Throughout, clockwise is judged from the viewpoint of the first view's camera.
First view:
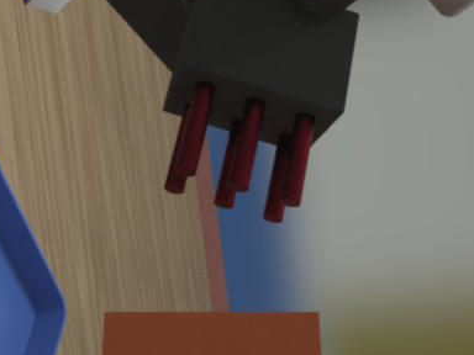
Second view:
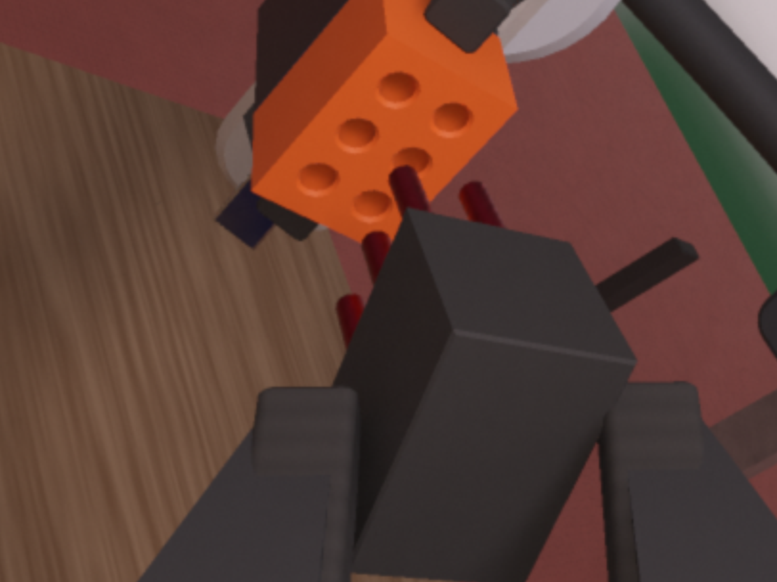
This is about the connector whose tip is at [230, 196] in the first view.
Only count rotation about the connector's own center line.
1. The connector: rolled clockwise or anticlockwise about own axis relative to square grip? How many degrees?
Anticlockwise, 23°
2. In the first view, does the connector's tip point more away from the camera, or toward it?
Toward
